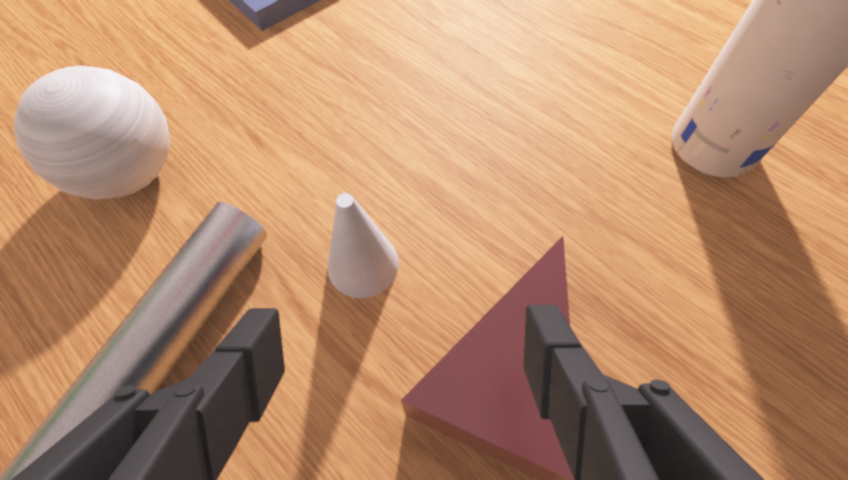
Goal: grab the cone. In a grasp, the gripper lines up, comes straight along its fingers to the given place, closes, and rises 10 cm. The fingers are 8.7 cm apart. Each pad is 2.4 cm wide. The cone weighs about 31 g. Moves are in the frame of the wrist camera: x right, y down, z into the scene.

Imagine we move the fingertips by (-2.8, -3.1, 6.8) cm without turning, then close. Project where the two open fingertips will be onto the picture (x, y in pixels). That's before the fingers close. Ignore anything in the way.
(266, 250) and (440, 247)

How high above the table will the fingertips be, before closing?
3.6 cm

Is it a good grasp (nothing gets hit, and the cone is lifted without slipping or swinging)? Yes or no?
Yes
